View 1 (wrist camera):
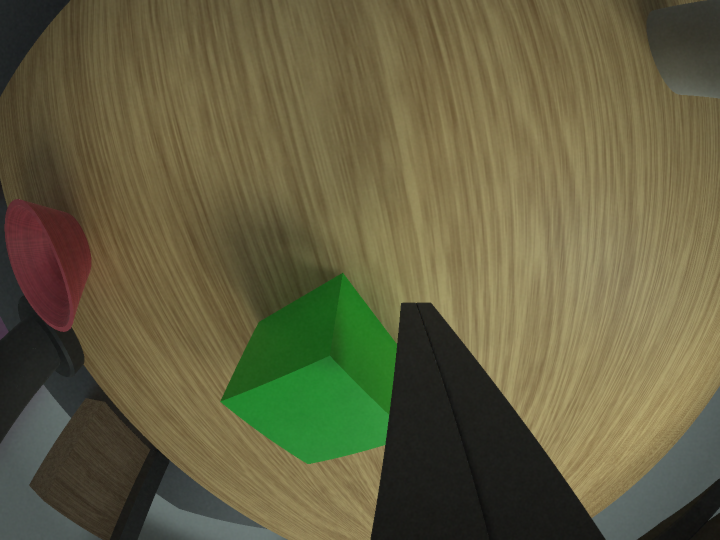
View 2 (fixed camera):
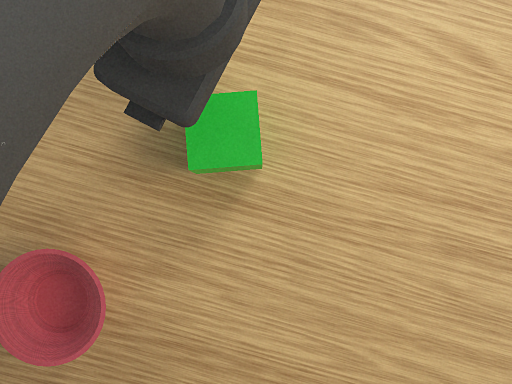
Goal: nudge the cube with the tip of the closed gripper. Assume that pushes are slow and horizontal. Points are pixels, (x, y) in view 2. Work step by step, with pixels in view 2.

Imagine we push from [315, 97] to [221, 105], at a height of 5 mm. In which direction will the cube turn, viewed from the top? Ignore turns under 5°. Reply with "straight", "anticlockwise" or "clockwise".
Center of mass: [224, 134]
Looking along the push, its line passes 26 mm right of the center of mass.
Pushing on the right turns it counterclockwise.
Answer: anticlockwise
